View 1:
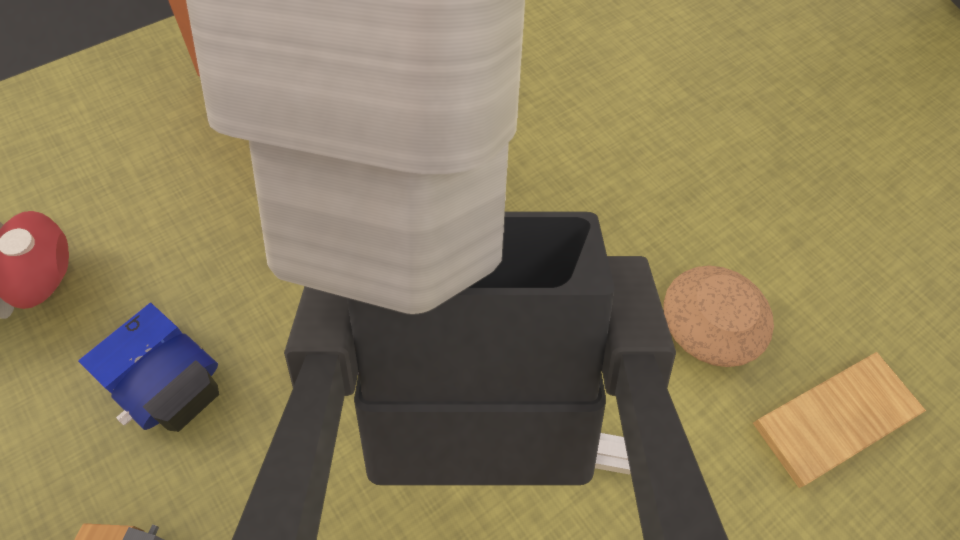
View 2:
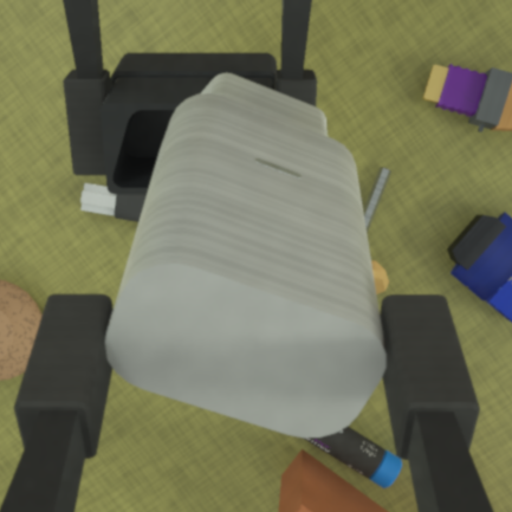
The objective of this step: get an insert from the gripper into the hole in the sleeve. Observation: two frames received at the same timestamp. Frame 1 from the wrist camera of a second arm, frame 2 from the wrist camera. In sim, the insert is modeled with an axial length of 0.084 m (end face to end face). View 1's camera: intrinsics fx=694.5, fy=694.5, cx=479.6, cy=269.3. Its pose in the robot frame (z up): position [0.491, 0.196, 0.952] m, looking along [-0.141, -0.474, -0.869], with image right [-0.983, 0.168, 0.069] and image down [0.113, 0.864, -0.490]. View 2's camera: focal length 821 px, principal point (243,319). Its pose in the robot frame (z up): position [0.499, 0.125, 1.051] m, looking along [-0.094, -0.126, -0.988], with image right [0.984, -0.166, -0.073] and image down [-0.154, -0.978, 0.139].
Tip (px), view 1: (371,266)
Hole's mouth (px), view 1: (480,250)
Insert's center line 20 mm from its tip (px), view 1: (364,140)
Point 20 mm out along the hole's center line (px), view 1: (480,136)
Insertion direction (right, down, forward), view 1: [0.00, 0.78, 0.62]
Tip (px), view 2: (259,124)
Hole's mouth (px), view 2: (189,150)
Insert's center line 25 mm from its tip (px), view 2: (256,173)
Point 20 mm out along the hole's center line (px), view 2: (183,180)
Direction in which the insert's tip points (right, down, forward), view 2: [0.04, -0.59, 0.81]
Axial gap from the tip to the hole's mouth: 2.0 mm
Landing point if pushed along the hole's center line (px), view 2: (259,121)
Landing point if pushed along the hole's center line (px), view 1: (372,276)
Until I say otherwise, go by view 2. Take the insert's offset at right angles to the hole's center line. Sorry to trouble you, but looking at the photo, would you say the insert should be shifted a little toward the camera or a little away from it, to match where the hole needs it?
away
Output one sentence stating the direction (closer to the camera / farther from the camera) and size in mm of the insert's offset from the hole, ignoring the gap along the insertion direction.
The insert is 8.2 mm closer to the camera.
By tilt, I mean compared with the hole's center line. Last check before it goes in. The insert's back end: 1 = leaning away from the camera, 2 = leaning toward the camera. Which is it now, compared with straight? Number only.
1
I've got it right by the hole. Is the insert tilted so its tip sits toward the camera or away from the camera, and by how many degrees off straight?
Tip toward the camera, 6°
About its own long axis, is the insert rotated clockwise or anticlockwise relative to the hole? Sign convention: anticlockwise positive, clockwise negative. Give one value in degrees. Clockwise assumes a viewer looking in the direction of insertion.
-21
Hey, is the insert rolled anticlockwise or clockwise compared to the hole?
Clockwise
